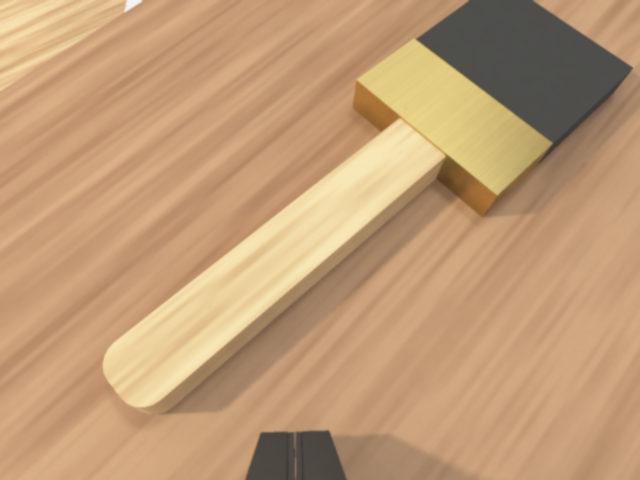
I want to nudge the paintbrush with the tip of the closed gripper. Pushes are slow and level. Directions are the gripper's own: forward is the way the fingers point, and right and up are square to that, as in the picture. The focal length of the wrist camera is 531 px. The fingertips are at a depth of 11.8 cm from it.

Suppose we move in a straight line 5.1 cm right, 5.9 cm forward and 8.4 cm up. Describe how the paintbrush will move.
It slides along with almost no turn.
